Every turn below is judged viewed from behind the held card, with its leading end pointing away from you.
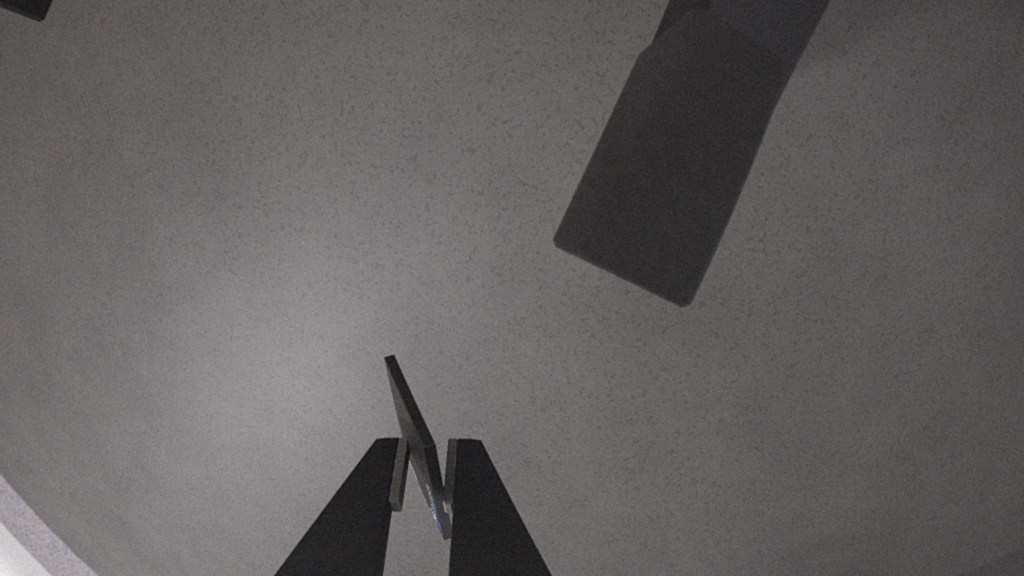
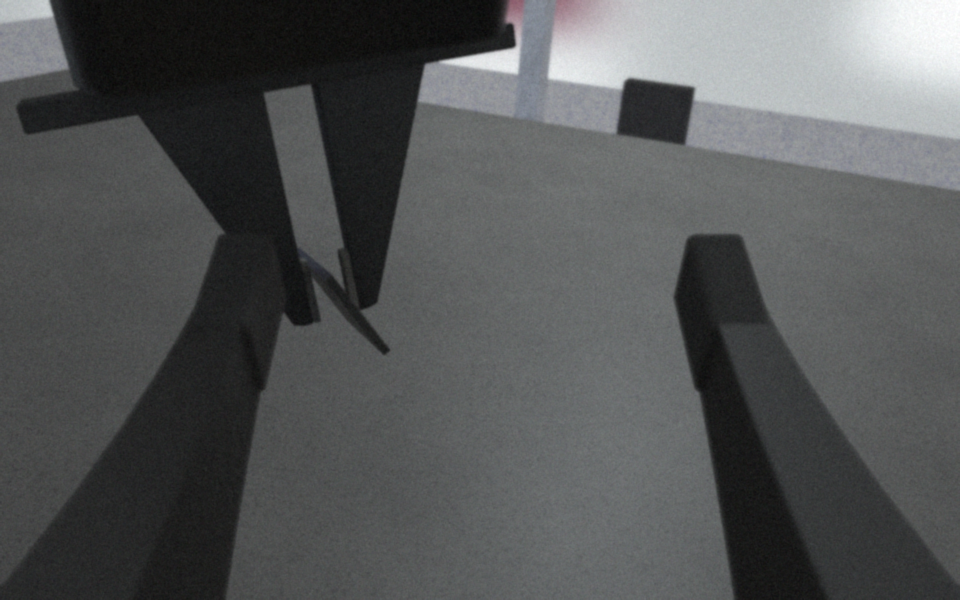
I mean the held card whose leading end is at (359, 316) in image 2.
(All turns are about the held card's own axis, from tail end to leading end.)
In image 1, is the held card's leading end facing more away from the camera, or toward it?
Toward

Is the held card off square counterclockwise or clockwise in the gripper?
Clockwise
